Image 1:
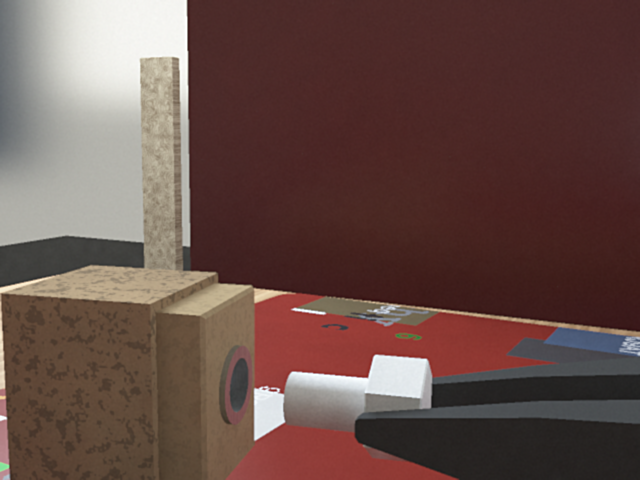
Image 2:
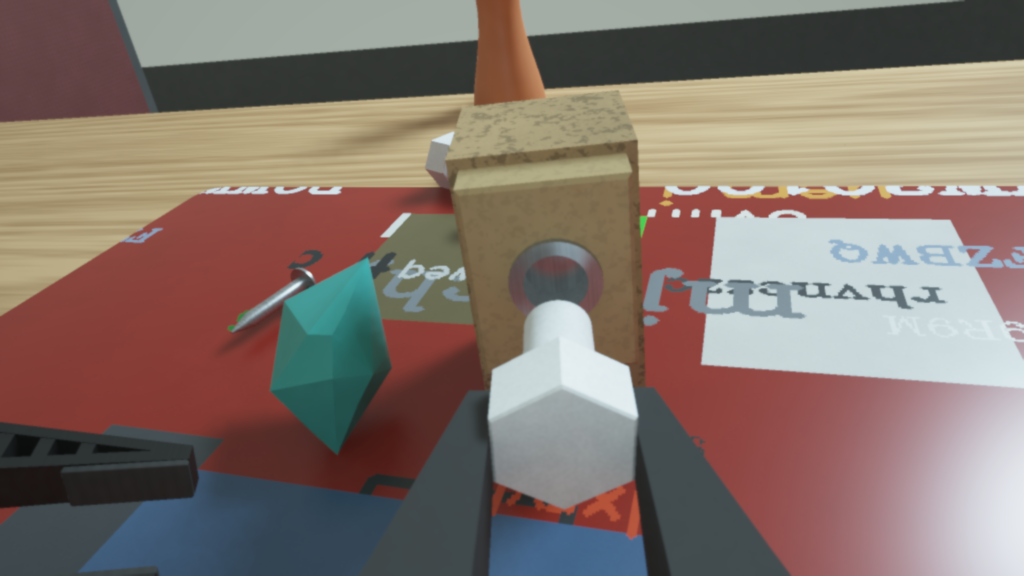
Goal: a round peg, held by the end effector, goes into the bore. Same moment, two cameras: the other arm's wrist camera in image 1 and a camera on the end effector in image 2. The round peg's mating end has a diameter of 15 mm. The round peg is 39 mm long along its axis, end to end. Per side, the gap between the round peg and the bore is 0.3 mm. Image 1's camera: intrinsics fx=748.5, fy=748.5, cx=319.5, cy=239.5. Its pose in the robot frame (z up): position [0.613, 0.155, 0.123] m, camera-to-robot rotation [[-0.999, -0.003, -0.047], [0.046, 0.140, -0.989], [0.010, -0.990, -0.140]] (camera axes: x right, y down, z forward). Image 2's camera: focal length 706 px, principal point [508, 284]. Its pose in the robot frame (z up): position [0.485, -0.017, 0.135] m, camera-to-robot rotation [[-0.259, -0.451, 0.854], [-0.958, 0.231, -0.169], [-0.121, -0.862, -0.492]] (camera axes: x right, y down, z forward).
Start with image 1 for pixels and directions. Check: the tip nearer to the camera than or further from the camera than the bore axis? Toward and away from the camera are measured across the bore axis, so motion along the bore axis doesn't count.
Further
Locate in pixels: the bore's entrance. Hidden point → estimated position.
[239, 384]
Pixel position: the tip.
[290, 398]
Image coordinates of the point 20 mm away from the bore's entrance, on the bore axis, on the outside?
[305, 391]
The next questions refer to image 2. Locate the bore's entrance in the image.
[555, 284]
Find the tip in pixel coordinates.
[557, 329]
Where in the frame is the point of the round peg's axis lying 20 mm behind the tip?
[560, 385]
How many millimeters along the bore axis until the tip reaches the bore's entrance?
15.7 mm
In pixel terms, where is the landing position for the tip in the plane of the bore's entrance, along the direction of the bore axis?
[555, 293]
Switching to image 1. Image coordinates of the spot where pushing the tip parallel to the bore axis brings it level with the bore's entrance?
[239, 393]
